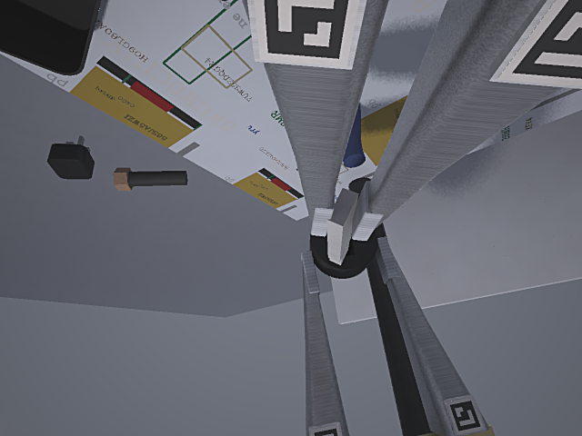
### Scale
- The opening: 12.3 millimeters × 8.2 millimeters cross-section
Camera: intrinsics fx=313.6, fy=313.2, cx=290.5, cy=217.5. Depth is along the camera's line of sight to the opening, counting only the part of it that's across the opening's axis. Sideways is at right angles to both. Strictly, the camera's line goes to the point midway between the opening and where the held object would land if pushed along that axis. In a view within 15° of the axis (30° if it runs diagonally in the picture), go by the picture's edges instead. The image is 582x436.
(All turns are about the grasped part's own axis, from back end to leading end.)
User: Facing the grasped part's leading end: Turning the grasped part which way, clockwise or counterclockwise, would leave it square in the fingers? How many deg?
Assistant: 20° clockwise
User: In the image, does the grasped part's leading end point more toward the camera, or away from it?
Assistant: away
